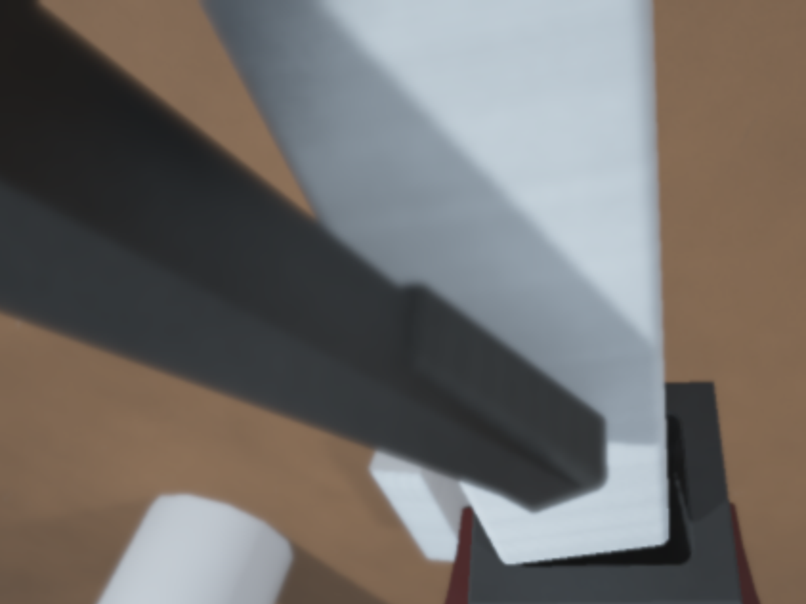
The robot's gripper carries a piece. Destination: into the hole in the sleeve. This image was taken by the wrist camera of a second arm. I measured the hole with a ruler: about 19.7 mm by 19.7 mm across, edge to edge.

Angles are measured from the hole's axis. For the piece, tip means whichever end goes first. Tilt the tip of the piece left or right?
Left
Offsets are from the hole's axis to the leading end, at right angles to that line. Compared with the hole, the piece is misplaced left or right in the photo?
Left
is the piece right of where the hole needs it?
no
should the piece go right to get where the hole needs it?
yes
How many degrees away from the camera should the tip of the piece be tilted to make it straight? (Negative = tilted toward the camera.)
-2°
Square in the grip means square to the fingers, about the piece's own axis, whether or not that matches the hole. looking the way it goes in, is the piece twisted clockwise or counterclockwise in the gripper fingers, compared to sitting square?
counterclockwise
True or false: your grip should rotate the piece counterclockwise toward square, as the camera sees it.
False
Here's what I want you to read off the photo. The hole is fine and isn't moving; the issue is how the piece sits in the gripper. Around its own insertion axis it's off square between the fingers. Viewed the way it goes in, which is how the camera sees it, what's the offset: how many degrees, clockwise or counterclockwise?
5 degrees counterclockwise
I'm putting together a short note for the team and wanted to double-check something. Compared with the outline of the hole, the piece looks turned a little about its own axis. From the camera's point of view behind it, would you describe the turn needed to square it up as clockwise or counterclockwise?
Clockwise
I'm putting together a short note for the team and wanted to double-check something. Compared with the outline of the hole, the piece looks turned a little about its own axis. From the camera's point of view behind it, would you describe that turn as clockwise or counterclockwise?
Counterclockwise
